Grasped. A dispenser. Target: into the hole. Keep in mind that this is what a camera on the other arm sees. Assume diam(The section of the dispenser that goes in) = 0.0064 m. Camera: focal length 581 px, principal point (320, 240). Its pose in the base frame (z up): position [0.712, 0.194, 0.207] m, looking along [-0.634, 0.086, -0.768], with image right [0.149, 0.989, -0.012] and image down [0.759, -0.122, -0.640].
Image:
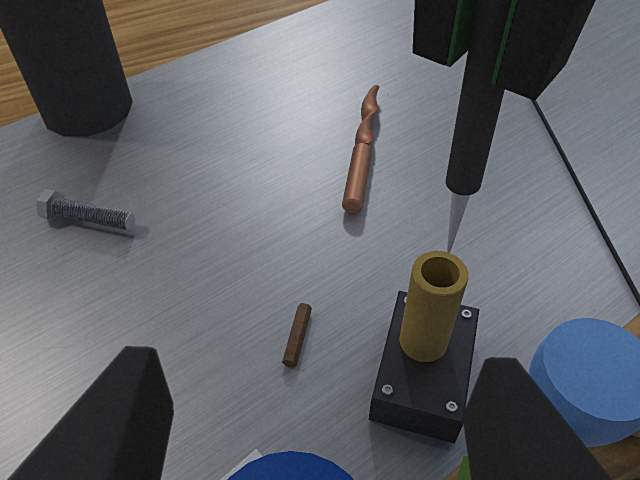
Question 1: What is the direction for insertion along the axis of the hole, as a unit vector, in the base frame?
[0.00, 0.00, -1.00]
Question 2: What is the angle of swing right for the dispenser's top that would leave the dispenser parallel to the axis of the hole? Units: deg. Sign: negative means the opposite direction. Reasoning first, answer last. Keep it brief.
Tip at (448, 251)
50 mm back along its center line: (470, 150)
If it were straight, that would be at (475, 144)
The difference has a component of 4.2 px left
At about 3.53 px/mm, that's 4.2 / 3.53 = 1.2 mm
Its top leans asin(1.2 / 50) = 1° that way, so its tip points right
Final answer: 1
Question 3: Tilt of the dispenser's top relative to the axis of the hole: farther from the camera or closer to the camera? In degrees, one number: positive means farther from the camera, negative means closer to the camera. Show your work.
If it were straight, the dispenser would be seen about 40° from end-on
It's seen about 37° from end-on
Its top leans 40 - 37 = 3° closer to the camera, so its tip points farther from the camera
Final answer: -3
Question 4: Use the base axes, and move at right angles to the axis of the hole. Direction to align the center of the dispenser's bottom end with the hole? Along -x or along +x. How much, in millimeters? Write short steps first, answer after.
Move right ≈ -1.2 mm, along [0.45, 0.89, 0.00]
Move farther from the camera ≈ -3.1 mm, along [-0.89, 0.45, 0.00]
x: -1.2 × 0.45 + -3.1 × -0.89 = 2.2 mm
Final answer: +x, 2.2 mm
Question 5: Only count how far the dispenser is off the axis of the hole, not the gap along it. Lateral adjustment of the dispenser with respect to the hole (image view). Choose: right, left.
Left
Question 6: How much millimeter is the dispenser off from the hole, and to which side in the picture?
1.2 mm to the right
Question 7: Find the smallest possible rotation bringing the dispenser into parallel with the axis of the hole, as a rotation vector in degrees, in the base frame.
[-3, -2, 0]
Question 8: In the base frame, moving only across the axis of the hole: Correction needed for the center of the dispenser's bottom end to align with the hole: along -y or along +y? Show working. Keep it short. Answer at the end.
Move right ≈ -1.2 mm, along [0.45, 0.89, 0.00]
Move farther from the camera ≈ -3.1 mm, along [-0.89, 0.45, 0.00]
y: -1.2 × 0.89 + -3.1 × 0.45 = -2.5 mm
Final answer: -y
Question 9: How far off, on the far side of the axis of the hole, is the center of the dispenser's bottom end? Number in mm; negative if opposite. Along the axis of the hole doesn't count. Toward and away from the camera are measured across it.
3.1
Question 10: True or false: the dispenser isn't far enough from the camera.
False
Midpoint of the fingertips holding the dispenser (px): (488, 58)
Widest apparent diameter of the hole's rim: 39 px
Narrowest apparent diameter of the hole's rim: 30 px
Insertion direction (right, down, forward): [0.01, 0.64, 0.77]
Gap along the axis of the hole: 8.5 mm
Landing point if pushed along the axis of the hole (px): (445, 266)
